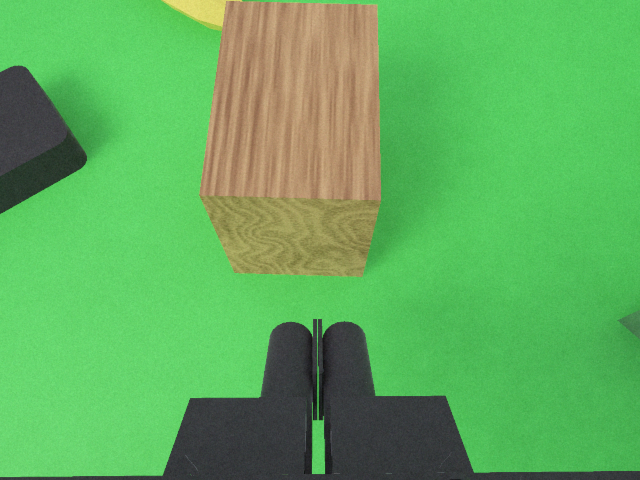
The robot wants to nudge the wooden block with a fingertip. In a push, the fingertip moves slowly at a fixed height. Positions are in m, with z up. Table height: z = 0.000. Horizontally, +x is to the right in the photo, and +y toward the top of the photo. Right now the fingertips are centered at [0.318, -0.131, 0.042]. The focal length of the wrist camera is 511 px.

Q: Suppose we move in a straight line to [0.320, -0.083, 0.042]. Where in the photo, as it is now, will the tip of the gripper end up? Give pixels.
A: [327, 164]

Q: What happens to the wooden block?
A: It slides, and turns counterclockwise by about 10° (seen from above).

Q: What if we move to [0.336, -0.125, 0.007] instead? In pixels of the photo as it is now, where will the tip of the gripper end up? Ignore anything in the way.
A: [378, 342]

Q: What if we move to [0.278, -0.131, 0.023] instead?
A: [171, 354]

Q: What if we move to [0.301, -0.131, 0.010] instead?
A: [263, 363]

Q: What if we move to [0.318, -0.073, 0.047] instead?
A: [318, 127]
